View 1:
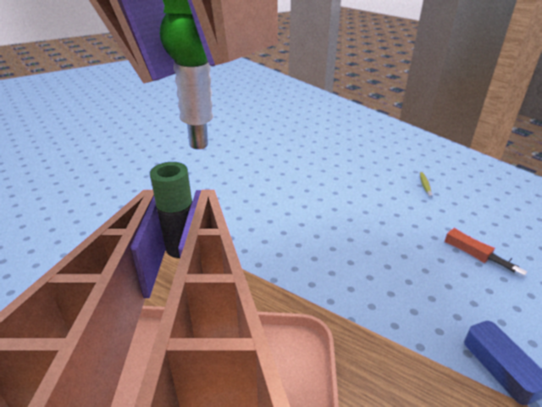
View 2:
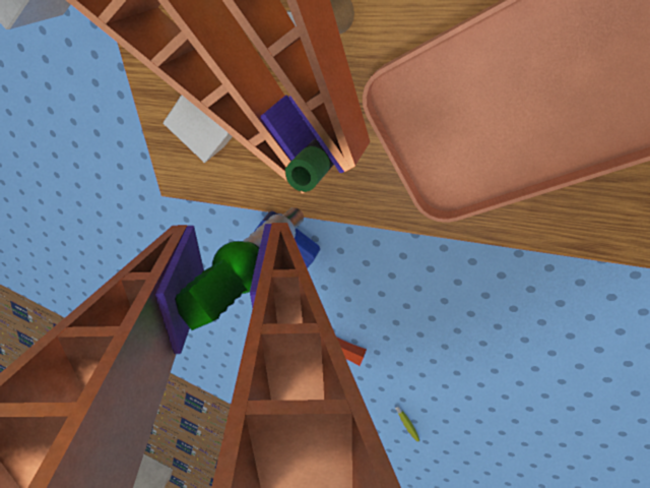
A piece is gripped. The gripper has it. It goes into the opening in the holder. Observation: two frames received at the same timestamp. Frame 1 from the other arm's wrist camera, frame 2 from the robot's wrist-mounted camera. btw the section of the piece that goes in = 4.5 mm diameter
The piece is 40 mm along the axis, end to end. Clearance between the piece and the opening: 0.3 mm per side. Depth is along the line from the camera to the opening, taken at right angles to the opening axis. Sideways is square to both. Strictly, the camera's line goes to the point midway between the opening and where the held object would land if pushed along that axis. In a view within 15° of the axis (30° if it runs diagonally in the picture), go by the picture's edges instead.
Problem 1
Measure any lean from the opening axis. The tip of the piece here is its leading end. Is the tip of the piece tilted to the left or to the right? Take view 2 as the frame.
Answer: The tip is tilted to the right.

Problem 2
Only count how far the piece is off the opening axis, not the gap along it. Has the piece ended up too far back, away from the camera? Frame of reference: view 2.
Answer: Yes
